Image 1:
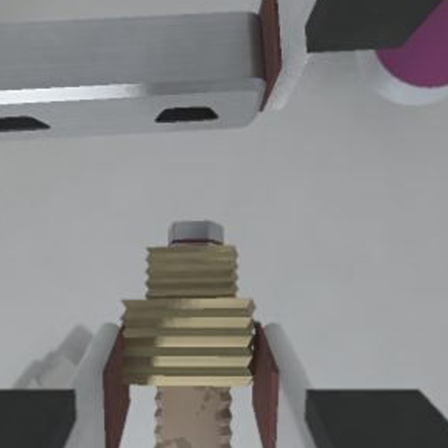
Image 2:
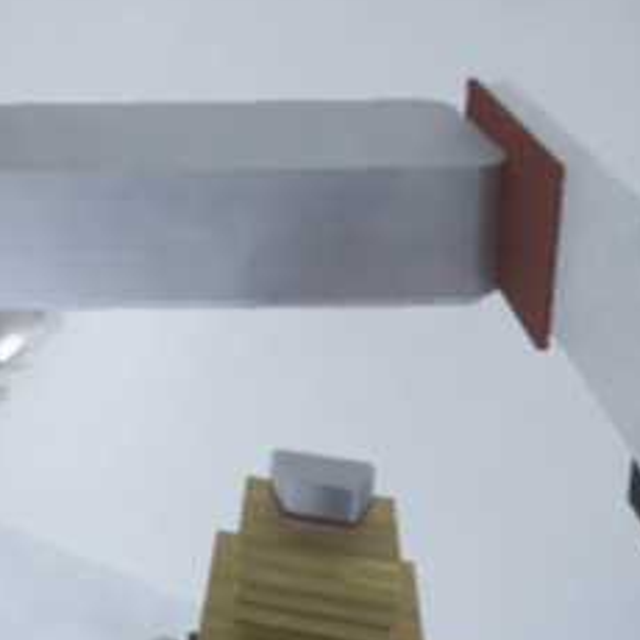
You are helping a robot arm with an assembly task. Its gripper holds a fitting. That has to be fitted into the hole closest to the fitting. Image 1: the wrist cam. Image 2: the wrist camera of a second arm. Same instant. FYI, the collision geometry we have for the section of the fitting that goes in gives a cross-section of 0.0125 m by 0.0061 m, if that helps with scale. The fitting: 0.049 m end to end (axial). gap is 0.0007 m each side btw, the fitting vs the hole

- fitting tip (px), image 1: (193, 224)
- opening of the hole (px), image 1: (186, 114)
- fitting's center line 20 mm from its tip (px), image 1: (193, 316)
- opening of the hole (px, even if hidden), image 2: (323, 261)
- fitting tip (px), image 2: (323, 469)
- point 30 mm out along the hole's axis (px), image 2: (320, 493)
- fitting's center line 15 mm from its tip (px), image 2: (313, 586)
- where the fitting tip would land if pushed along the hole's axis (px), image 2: (326, 269)
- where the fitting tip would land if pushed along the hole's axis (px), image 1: (186, 111)
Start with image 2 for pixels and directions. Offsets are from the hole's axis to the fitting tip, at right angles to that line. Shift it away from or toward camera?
Away
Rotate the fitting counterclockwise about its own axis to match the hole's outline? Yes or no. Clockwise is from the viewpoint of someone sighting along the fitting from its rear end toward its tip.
no
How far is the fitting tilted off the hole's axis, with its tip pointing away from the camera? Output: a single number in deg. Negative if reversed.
4
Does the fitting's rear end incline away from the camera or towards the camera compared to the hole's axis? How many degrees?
4° towards
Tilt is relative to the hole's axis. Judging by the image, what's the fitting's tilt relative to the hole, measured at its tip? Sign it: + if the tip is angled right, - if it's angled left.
3°
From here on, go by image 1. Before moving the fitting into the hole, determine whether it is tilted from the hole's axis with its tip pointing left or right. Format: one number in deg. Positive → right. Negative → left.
4
